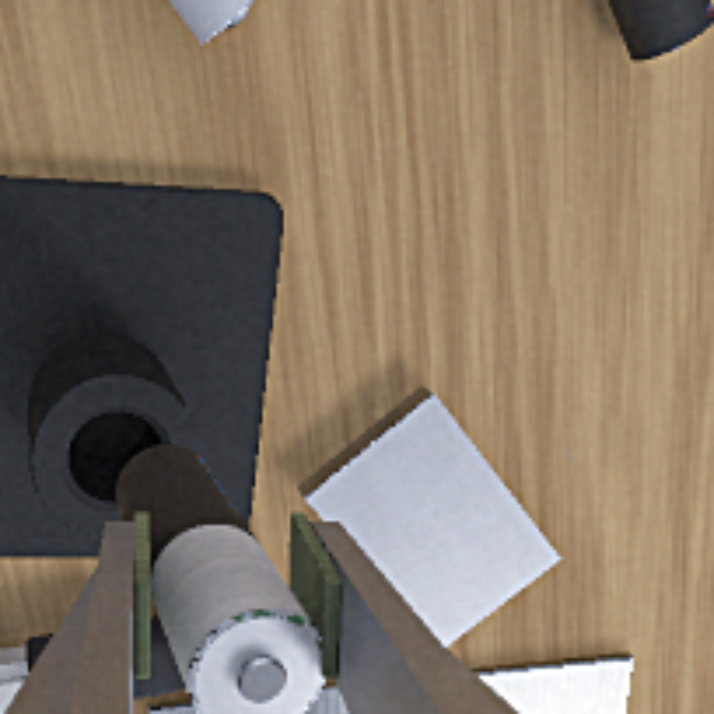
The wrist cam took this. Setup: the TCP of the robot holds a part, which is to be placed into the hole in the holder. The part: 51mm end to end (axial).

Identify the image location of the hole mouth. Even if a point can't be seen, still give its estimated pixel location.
(116, 460)
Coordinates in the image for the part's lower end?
(164, 490)
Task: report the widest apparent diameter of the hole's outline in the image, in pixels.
97 px
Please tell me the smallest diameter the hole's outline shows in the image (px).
91 px
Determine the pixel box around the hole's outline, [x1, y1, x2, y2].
[68, 414, 165, 505]
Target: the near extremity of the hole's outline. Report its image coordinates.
(102, 416)
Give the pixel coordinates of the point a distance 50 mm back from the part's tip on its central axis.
(259, 675)
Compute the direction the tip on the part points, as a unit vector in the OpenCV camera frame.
[-0.17, -0.36, 0.92]
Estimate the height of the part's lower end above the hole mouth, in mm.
24.4 mm
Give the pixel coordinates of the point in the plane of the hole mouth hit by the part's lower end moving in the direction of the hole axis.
(144, 437)
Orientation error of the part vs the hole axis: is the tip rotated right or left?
Left
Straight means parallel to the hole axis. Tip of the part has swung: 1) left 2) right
1
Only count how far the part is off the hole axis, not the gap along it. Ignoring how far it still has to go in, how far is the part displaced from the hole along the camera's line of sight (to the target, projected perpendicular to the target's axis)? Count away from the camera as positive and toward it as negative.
-2.4 mm
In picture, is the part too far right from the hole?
Yes
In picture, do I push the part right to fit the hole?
No
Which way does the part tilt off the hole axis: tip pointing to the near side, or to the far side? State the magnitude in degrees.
Near side, 1 deg
